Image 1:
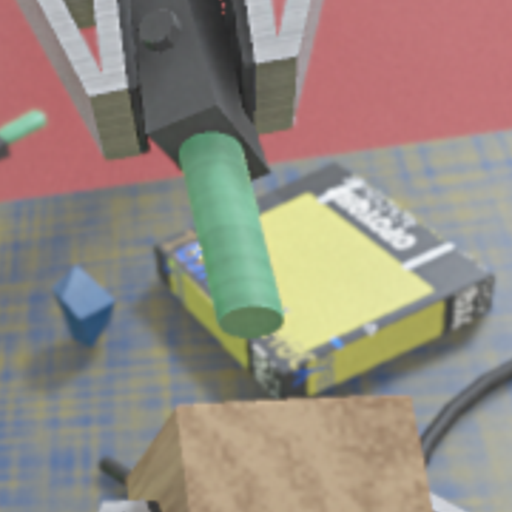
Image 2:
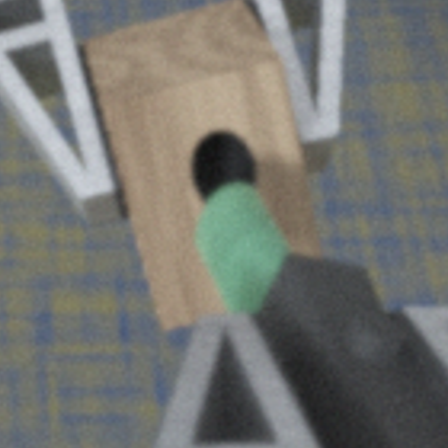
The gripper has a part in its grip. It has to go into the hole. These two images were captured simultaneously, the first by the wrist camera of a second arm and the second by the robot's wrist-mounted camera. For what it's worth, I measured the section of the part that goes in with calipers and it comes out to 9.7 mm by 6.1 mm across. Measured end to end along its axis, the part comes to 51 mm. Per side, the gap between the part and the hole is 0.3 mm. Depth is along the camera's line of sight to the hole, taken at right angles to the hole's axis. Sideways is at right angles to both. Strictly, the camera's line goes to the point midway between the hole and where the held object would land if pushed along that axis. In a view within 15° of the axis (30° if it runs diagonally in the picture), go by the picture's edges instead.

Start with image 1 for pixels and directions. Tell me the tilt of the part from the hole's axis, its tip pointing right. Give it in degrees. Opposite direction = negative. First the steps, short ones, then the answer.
Tip at x=251, y=322
30 mm back along its center line: x=192, y=75
If it were straight, that would be at x=212, y=61
The difference has a component of 22.5 px left
At about 9.79 px/mm, that's 22.5 / 9.79 = 2.3 mm
Its back end leans asin(2.3 / 30) = 4° that way, so its tip points right
So: 4
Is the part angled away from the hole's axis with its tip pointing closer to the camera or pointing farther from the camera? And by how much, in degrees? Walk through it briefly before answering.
Tip at x=251, y=322
30 mm back along its center line: x=192, y=75
If it were straight, that would be at x=212, y=61
The difference has a component of 8.9 px farther from the camera
At about 4.72 px/mm, that's 8.9 / 4.72 = 1.9 mm
Its back end leans asin(1.9 / 30) = 4° that way, so its tip points closer to the camera
So: 4 degrees closer
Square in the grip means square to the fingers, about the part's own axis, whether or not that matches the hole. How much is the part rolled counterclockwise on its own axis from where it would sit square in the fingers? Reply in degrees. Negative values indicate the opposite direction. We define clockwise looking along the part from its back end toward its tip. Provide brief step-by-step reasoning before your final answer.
Across its tip, its midline runs from x=223, y=331 to x=280, y=314
Square in the fingers, that would run from x=221, y=328 to x=282, y=317
So it's rolled about 18° clockwise
So: -18
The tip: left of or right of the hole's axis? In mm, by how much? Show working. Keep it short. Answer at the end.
Tip at x=251, y=322, hole at x=245, y=432
Gap along the axis ≈ 11.0 mm
Pushed straight in, it lands at x=267, y=430
Its miss has a component of 22.4 px right
Scale that way ≈ 11.07 px/mm
Offset = 22.4 / 11.07 = 2.0 mm
So: 2.0 mm right
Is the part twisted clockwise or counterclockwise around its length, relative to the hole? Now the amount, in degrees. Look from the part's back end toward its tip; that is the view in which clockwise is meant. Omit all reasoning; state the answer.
31 degrees clockwise
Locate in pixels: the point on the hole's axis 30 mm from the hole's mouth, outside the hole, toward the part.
x=206, y=155
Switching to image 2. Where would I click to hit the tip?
x=226, y=219
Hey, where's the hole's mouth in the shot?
x=223, y=172
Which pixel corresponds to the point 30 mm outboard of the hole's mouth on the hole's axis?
x=293, y=319
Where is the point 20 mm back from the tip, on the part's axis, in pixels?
x=288, y=337
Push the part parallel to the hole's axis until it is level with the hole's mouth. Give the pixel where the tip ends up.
x=205, y=172
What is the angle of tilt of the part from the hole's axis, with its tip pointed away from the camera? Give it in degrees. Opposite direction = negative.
-5
